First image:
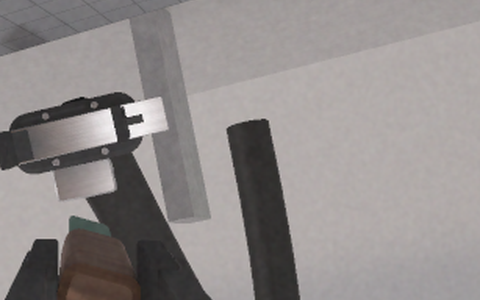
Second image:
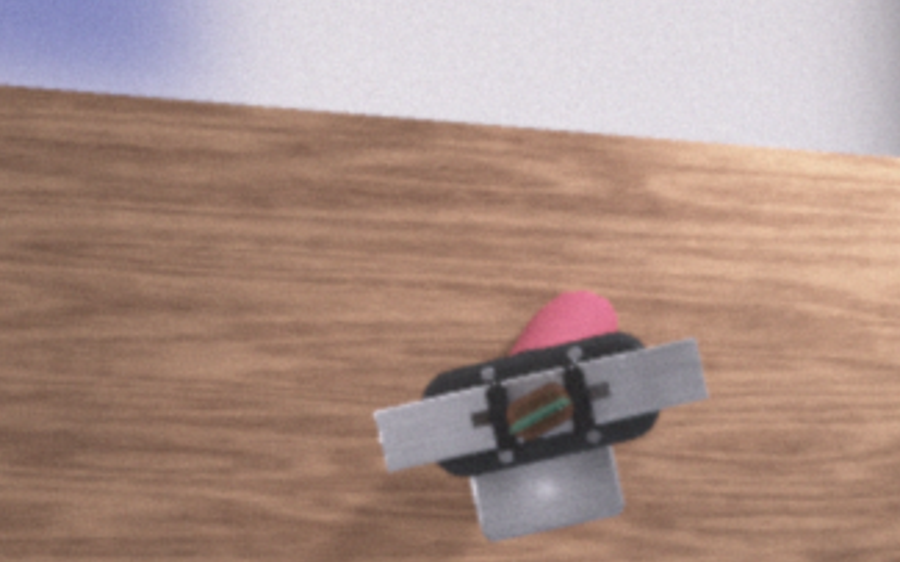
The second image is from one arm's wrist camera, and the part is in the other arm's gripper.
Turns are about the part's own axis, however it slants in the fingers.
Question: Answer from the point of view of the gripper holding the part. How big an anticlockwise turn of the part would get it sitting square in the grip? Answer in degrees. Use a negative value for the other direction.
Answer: 15
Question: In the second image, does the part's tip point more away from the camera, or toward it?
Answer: Toward
